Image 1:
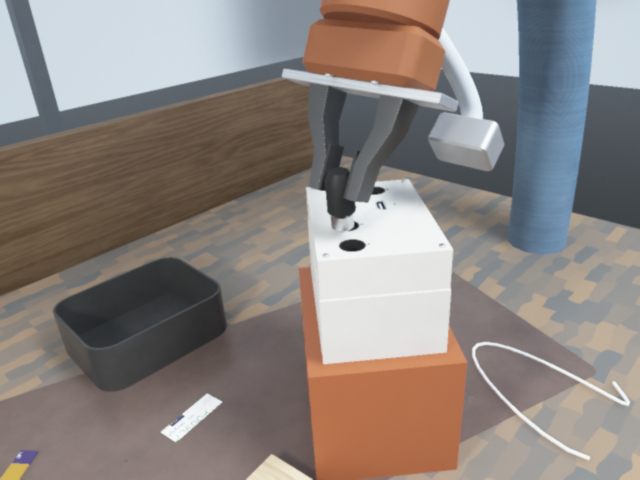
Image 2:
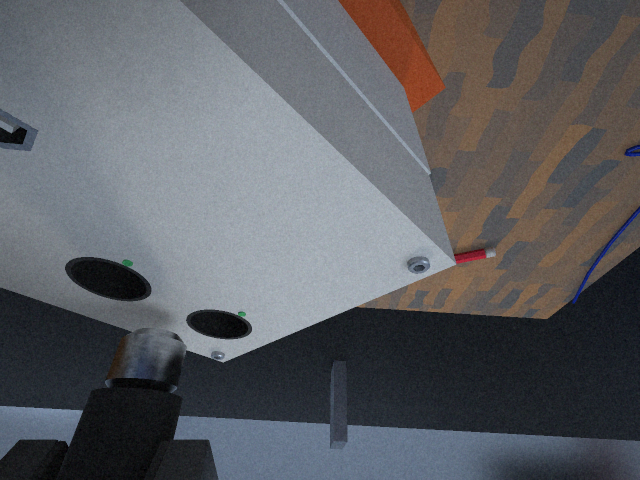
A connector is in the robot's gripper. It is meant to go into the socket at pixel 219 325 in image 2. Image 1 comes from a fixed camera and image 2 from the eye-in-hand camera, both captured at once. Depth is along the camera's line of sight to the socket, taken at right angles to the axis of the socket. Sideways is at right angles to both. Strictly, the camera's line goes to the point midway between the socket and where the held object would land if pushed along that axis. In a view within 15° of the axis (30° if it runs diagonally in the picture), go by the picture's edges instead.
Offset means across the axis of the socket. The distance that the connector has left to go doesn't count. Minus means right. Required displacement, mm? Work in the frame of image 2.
-14 mm
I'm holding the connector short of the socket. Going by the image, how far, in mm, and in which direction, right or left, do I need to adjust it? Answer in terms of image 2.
14 mm, right
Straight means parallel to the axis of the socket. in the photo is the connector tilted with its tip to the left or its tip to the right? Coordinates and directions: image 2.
left
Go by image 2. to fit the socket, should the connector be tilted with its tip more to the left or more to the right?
right
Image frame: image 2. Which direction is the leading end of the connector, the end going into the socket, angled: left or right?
left
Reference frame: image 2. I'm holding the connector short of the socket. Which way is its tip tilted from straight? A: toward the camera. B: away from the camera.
A
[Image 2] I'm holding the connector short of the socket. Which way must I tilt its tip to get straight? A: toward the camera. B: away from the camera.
B
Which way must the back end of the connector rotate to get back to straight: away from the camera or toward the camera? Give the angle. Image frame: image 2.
Toward the camera, 3.6°
